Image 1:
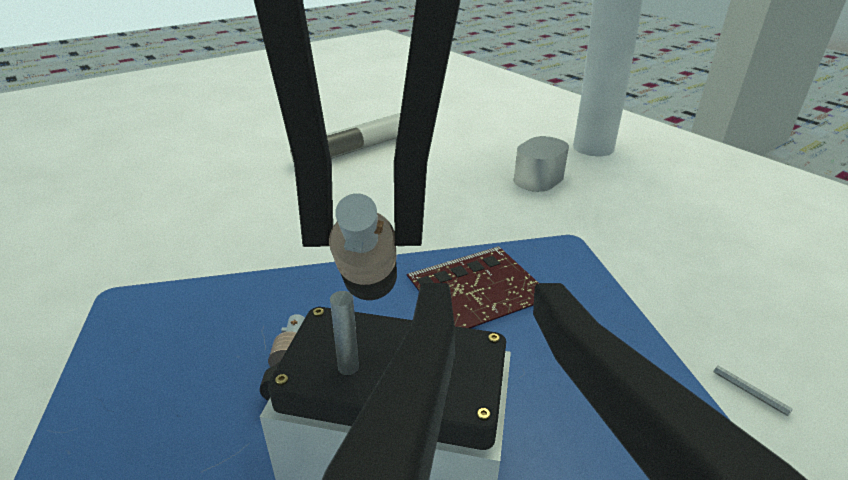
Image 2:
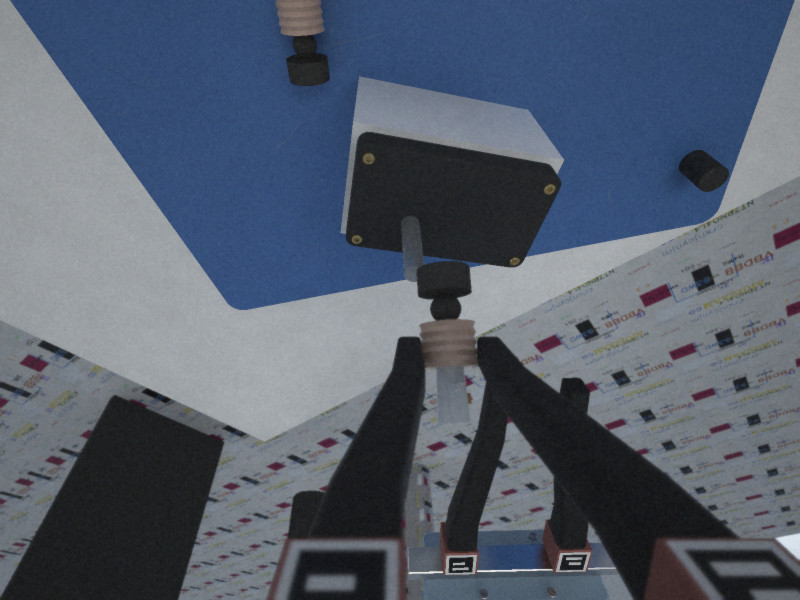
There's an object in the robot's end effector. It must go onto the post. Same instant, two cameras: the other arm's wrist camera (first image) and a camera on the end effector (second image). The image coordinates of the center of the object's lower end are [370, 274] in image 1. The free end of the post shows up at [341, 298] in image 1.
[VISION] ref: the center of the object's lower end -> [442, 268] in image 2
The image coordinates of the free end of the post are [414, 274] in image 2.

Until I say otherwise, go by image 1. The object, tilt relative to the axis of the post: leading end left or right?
Right

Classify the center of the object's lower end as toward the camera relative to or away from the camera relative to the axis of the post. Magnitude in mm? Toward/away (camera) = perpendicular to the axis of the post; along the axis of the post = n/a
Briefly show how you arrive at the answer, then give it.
Image 1: leading end at [370, 274], post at [341, 298]
Image 2: leading end at [442, 268], post at [414, 274]
Let g be the gap along the axis, d the offset away from image 1's camera, and s the offset to the right in image 1
s ≈ 11.3 mm
In image 1 it looks 7.5 mm out along the axis: 0.77 g + 0.64 d - 0.02 s = 7.5
In image 2 it looks -1.0 mm out along the axis: 0.64 g - 0.76 d - 0.05 s = -1.0
Solving: g = 5.6 mm, d = 5.3 mm
So: Away, 5.3 mm

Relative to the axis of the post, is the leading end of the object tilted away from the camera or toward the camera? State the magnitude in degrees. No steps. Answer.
Away, 34°

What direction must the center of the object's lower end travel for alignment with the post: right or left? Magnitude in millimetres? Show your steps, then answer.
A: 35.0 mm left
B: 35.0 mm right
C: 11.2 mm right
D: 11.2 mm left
Leading end at [370, 274], post at [341, 298]
Gap along the axis ≈ 5.7 mm
Pushed straight on, it lands at [370, 286]
Its miss has a component of 30.2 px right
Scale that way ≈ 2.69 px/mm
Offset = 30.2 / 2.69 = 11.2 mm
So: D
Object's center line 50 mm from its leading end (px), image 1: [358, 221]
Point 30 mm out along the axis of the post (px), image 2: [419, 328]
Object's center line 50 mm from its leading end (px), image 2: [452, 403]
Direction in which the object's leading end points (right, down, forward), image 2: [-0.05, -0.98, 0.20]
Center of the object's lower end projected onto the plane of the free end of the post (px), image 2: [441, 259]
